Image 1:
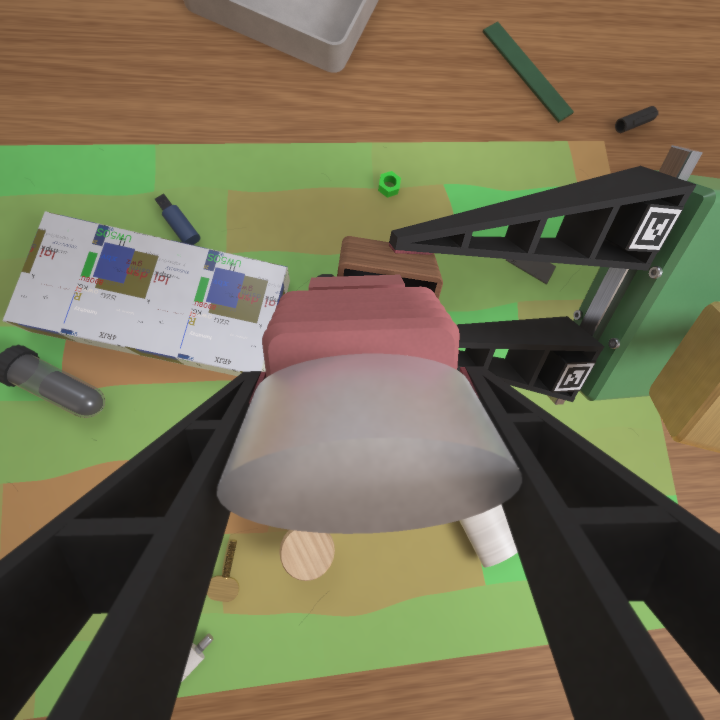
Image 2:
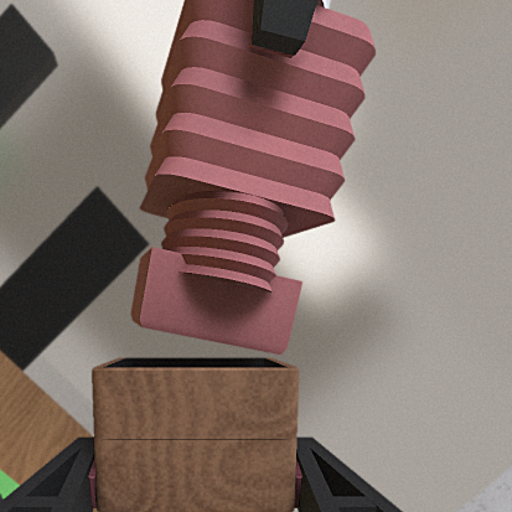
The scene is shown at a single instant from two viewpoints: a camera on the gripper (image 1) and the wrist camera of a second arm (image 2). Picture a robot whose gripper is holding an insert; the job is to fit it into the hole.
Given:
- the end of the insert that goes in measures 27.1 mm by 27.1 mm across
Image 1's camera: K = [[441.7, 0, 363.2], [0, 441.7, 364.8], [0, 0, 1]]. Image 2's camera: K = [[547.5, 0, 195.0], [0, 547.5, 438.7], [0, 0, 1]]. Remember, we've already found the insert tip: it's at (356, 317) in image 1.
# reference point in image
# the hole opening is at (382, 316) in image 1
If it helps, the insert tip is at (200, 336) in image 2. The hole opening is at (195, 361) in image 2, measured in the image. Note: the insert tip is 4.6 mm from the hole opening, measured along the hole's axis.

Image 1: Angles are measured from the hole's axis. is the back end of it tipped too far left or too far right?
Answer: right
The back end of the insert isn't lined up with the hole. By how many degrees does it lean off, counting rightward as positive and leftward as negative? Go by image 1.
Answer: +3.1°
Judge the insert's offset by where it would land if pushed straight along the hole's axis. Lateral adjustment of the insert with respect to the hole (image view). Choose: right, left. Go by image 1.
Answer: Right
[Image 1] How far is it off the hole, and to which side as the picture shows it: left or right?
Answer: 8 mm to the left
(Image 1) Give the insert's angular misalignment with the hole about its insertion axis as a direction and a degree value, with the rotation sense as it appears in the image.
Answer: anticlockwise 10.1 deg
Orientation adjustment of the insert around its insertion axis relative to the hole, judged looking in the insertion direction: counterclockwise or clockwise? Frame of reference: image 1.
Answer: clockwise
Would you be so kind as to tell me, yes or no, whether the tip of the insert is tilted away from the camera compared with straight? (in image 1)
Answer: Yes
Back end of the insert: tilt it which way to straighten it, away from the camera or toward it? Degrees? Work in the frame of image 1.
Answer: Away from the camera, 11.1°
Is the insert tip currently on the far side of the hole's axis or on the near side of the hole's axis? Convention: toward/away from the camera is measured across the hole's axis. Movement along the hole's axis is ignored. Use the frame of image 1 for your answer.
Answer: Near side
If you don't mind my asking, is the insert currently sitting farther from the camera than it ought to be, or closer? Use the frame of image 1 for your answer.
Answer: closer
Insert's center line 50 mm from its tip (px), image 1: (362, 389)
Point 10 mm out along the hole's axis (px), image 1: (383, 332)
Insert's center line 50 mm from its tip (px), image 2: (255, 61)
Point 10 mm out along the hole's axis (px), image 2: (195, 306)
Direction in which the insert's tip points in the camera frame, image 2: [-0.20, 0.96, 0.21]
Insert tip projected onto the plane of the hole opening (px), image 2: (200, 359)
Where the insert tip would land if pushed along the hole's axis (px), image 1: (357, 310)
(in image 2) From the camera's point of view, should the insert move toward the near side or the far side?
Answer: Toward the near side.
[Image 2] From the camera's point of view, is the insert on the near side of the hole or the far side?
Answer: The far side.
